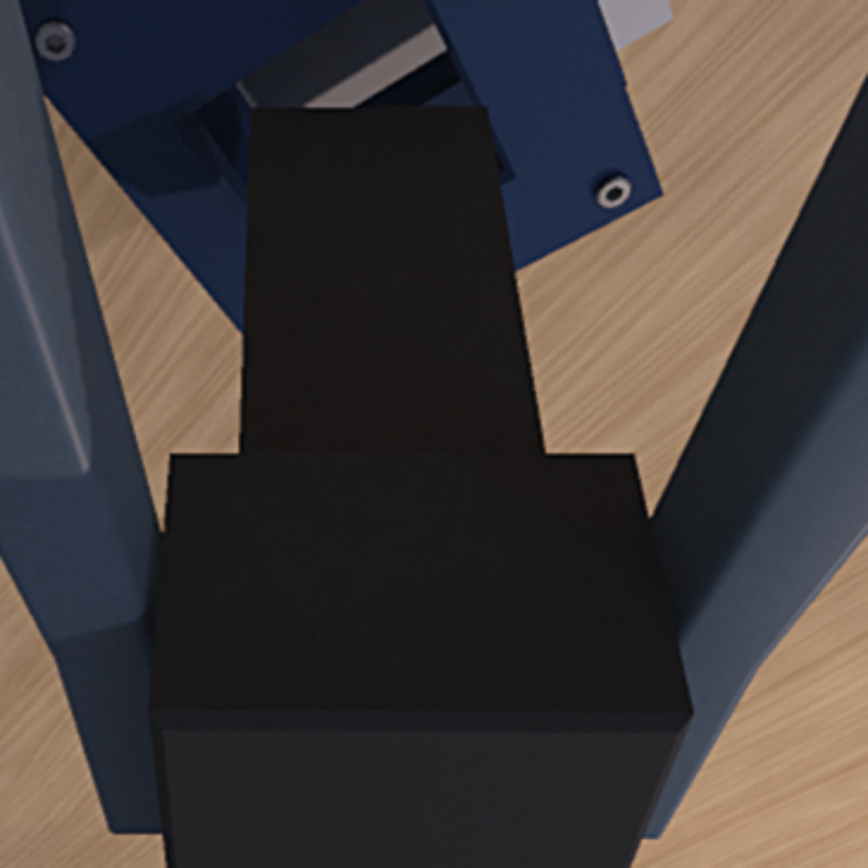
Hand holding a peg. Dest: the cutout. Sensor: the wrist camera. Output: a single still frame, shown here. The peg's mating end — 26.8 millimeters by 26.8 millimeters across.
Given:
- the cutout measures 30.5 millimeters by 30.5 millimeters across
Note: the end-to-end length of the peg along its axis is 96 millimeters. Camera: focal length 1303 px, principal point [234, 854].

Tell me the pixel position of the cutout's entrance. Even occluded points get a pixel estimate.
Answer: [350, 151]
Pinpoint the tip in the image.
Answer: [361, 220]
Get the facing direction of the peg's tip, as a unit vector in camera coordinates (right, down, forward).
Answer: [0.03, -0.82, 0.57]
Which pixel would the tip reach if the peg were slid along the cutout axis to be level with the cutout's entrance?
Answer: [348, 151]
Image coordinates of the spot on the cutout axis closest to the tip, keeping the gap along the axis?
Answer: [363, 220]
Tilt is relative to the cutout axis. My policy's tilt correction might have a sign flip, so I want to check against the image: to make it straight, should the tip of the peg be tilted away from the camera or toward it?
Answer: The tip should be tilted toward the camera.
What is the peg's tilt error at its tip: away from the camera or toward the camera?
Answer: The tip is off by 11.3° away from the camera.
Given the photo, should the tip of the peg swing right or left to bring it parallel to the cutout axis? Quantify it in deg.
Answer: 4.1 degrees left
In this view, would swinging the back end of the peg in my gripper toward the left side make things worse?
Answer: Yes
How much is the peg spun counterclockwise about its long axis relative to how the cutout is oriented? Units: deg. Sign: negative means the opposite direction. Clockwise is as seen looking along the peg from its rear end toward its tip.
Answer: -30.9
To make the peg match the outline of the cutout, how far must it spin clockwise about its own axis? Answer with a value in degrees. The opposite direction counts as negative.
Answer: -30.9
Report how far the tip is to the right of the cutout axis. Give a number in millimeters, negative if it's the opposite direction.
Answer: 0
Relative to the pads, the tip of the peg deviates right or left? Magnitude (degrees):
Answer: 0.0 degrees
